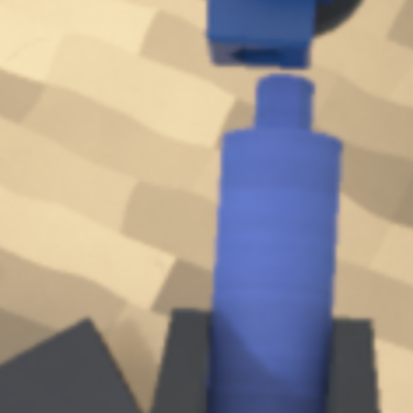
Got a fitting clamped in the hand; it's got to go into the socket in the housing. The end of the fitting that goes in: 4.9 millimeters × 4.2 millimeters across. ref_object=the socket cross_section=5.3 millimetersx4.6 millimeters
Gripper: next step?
Move the fitting 2.3 mm left and 6.3 mm closer to the camera. Then guide it straight in.
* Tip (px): (285, 80)
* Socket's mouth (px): (259, 56)
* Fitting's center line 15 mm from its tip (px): (275, 257)
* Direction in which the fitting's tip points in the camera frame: [0.06, -1.00, 0.04]
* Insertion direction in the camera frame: [0.06, -1.00, 0.05]

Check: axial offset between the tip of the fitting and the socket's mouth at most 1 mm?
Yes
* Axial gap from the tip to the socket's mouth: 0.2 mm
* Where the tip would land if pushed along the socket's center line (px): (285, 78)
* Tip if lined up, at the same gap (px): (259, 58)
